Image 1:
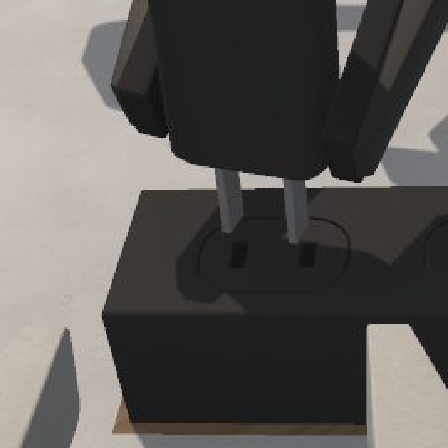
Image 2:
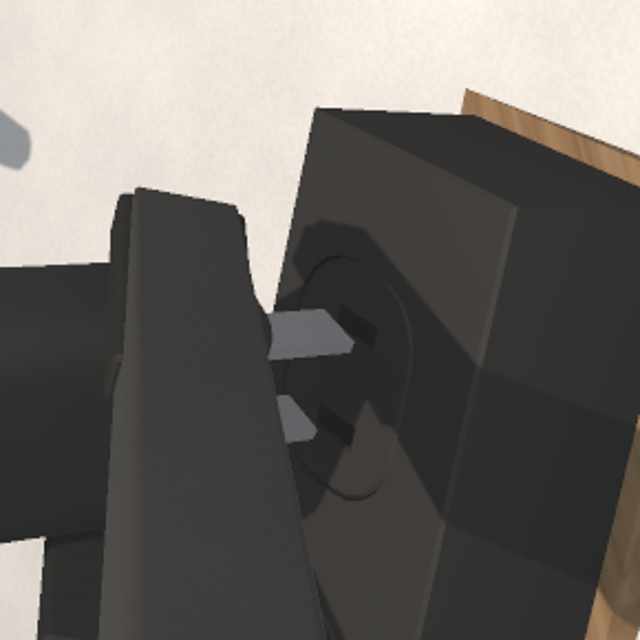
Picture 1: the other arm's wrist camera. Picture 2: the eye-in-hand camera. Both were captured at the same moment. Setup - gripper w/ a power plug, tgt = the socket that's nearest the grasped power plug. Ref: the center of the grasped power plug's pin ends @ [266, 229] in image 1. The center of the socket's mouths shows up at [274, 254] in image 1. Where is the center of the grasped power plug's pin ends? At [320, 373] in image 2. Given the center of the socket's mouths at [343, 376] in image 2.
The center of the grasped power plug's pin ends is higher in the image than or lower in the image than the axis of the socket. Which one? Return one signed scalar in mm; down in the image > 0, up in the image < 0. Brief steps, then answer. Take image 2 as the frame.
Tip at [320, 373], socket at [343, 376]
Gap along the axis ≈ 4.6 mm
Pushed straight in, it lands at [351, 372]
Its miss has a component of 3.7 px up in the image
Scale that way ≈ 8.58 px/mm
Offset = 3.7 / 8.58 = 0.4 mm
So: -0.4
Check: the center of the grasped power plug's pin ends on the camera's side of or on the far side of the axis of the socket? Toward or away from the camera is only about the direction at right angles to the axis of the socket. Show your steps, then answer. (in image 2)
Image 2: tip at [320, 373], socket at [343, 376]
Image 1: tip at [266, 229], socket at [274, 254]
Let g be the gap along the axis, d the offset away from image 2's camera, and s the offset downward in image 2
s ≈ -0.4 mm
In image 2 it looks 2.6 mm out along the axis: 0.78 g + 0.62 d = 2.6
In image 1 it looks 4.5 mm out along the axis: 0.79 g - 0.59 d + 0.16 s = 4.5
Solving: g = 4.6 mm, d = -1.6 mm
So: camera's side
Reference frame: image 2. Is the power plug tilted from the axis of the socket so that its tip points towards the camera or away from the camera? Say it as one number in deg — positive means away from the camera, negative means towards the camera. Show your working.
If it were straight, the power plug would be seen about 52° from end-on
It's seen about 50° from end-on
Its rear end leans 52 - 50 = 2° towards the camera, so its tip points away from the camera
So: +2
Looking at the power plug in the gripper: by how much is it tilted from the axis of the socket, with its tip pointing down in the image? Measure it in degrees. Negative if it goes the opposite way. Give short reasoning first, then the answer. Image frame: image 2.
Tip at [320, 373]
30 mm back along its center line: [108, 395]
If it were straight, that would be at [102, 385]
The difference has a component of 9.9 px down in the image
At about 9.48 px/mm, that's 9.9 / 9.48 = 1.0 mm
Its rear end leans asin(1.0 / 30) = 2° that way, so its tip points up in the image
So: -2
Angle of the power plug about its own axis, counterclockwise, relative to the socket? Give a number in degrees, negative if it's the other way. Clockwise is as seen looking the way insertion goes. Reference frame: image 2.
-15
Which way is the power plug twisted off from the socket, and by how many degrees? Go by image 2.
Clockwise, 15°
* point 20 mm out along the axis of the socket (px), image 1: [261, 161]
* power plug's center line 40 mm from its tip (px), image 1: [243, 20]
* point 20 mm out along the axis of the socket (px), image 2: [205, 384]
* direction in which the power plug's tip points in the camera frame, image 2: [0.83, 0.05, 0.55]
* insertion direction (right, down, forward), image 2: [0.85, 0.08, 0.52]
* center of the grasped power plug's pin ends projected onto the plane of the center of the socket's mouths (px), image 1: [268, 250]
